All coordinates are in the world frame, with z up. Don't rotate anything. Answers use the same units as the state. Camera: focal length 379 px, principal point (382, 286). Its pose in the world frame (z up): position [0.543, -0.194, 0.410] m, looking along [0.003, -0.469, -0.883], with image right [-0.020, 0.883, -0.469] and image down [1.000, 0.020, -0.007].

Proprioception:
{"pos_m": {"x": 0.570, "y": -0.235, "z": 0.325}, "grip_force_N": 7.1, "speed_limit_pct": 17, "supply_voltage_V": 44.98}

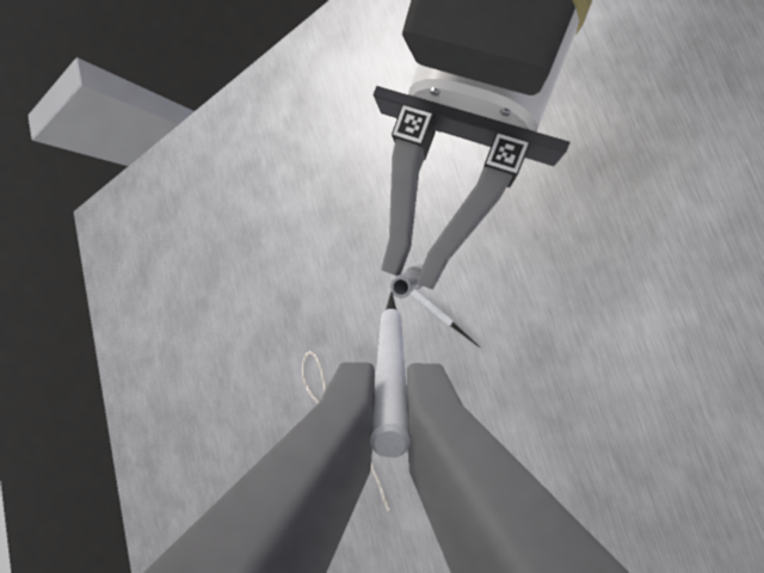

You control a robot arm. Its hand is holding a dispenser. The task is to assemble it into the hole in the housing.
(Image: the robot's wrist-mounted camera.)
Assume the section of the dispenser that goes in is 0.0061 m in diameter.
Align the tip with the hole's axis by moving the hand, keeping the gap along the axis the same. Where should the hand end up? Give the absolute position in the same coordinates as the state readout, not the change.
{"x": 0.567, "y": -0.230, "z": 0.324}
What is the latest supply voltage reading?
44.98 V
